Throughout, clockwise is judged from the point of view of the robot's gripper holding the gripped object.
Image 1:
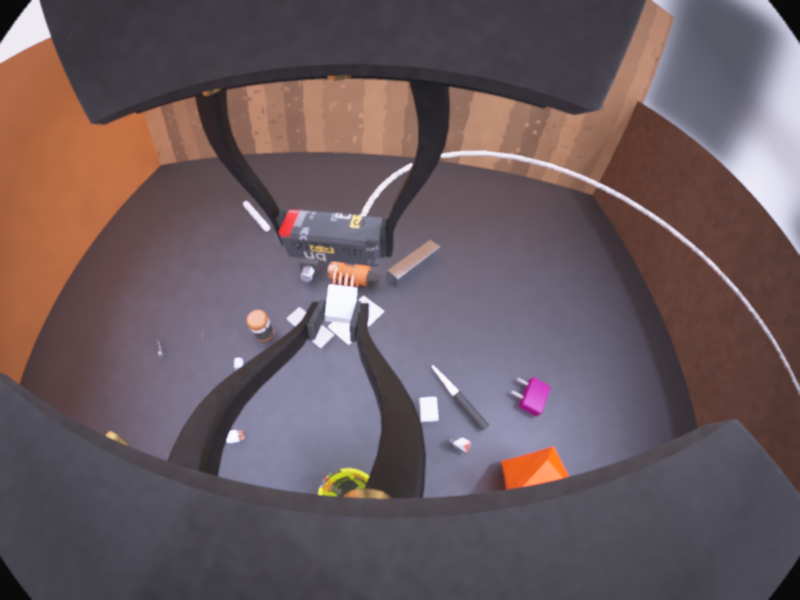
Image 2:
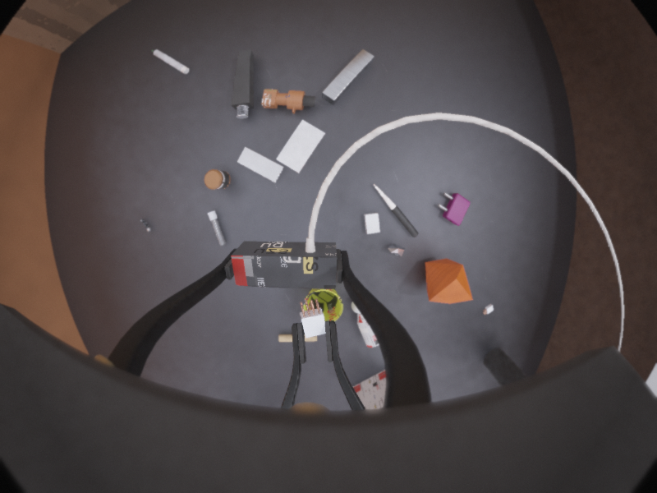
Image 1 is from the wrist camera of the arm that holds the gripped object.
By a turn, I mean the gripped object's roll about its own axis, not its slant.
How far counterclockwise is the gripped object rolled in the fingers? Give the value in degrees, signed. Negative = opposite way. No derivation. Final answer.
-14
